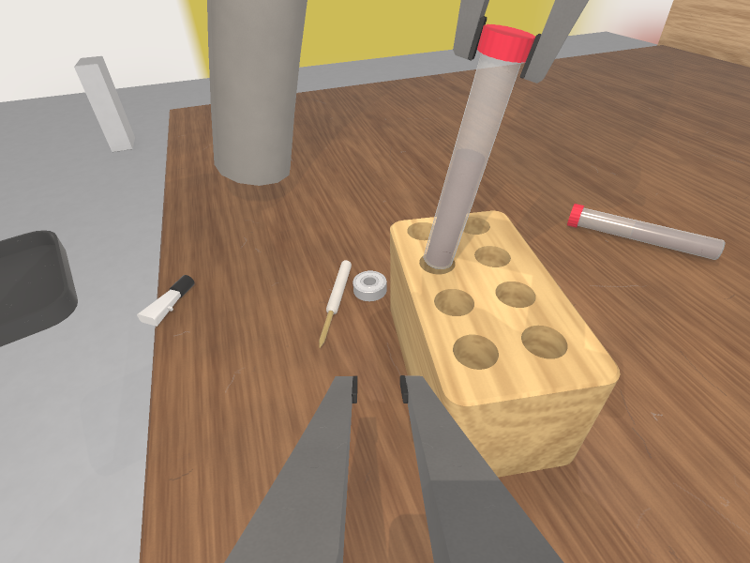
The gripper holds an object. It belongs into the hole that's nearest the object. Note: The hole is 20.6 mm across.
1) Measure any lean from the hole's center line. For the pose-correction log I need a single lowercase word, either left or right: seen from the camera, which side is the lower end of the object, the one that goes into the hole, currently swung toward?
left

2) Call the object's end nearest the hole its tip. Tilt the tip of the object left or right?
Right

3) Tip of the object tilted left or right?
Left
